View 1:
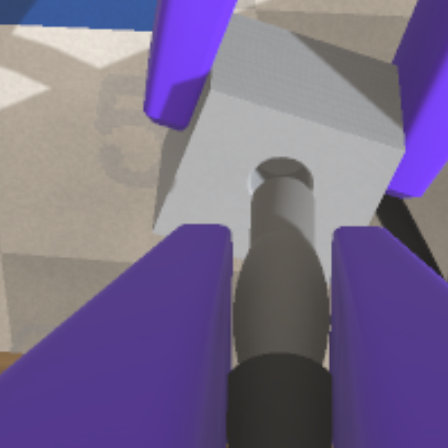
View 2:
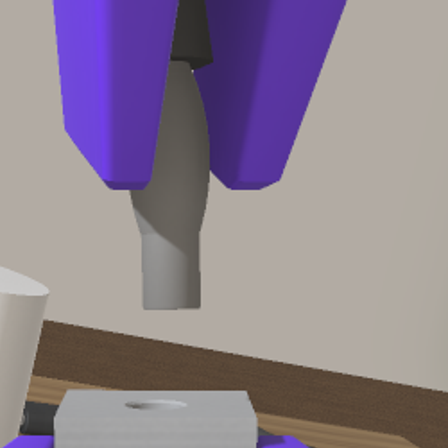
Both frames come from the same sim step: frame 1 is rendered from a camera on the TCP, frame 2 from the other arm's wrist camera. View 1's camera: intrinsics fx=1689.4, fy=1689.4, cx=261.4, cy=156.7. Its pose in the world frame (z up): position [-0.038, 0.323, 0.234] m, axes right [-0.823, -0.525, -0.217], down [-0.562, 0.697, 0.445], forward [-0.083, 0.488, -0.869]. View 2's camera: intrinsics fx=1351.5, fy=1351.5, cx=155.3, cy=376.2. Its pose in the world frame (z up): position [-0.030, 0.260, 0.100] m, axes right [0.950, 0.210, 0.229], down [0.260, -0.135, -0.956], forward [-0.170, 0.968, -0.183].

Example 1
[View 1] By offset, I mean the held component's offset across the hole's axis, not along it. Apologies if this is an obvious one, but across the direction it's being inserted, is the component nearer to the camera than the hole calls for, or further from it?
nearer
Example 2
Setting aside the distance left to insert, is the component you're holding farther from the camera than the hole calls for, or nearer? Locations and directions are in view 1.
Nearer
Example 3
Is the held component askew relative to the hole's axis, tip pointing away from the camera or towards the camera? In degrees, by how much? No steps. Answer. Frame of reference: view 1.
5 degrees towards
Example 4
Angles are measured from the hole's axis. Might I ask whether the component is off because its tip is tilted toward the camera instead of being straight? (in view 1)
Yes
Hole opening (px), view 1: (280, 183)
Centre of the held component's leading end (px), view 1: (283, 200)
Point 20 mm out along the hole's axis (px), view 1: (278, 294)
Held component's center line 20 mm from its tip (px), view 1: (281, 333)
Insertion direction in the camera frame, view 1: [0.02, -0.56, 0.83]
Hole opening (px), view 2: (155, 404)
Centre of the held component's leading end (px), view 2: (172, 309)
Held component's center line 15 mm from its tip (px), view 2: (168, 178)
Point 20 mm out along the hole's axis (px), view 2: (155, 239)
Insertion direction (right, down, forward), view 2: [0.00, 0.99, 0.14]
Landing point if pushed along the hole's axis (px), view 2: (171, 413)
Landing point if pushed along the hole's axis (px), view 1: (283, 136)
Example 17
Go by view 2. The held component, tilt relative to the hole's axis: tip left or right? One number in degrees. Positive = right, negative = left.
1
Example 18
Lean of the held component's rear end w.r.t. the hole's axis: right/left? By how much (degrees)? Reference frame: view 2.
1 degree left
